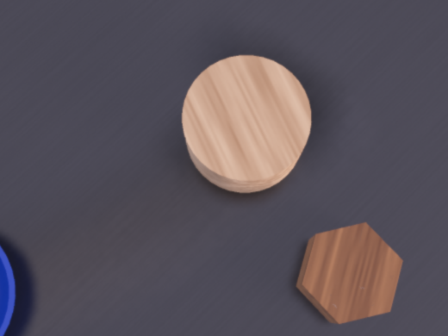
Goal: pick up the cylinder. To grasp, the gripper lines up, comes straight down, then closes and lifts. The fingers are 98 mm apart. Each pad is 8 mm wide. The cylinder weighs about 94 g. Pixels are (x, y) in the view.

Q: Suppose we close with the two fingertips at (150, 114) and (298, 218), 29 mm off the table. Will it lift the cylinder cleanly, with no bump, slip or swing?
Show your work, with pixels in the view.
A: Way in: clear.
The fingers overlap it by 14 mm from their tips.
They meet a corner or a slope.
That's too steep for friction to hold.
Answer: No
